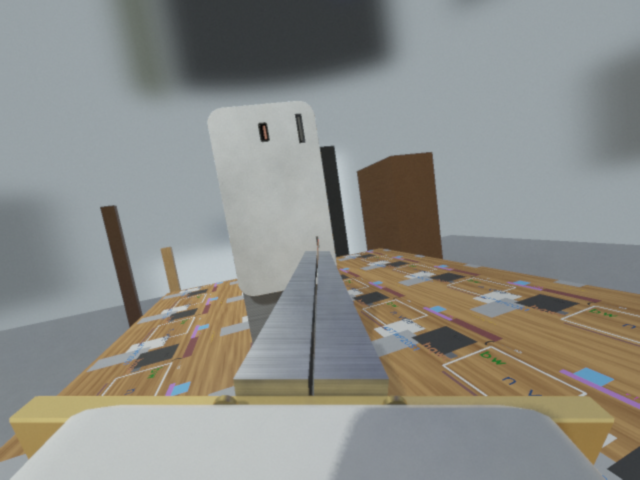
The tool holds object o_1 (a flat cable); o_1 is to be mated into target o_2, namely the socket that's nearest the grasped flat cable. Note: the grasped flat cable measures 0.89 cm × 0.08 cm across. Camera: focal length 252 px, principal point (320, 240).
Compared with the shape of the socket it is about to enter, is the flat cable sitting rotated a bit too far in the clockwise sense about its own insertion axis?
Yes
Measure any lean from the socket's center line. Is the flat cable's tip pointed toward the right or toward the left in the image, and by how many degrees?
Toward the right, 8.6°
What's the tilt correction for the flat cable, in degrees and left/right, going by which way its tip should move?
8.6° left
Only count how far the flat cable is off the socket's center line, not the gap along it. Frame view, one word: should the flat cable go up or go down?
down
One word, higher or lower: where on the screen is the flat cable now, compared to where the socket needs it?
higher
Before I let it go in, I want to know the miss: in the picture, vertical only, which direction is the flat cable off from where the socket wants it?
Up
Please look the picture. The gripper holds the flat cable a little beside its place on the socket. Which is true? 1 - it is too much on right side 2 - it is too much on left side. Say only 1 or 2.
2
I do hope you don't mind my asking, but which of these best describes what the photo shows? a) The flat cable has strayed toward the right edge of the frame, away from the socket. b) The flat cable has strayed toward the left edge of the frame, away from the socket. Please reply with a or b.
b
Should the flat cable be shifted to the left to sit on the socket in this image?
No
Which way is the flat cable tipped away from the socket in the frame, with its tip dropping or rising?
rising
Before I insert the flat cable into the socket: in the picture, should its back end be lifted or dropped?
Lifted
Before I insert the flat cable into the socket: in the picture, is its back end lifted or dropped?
Dropped
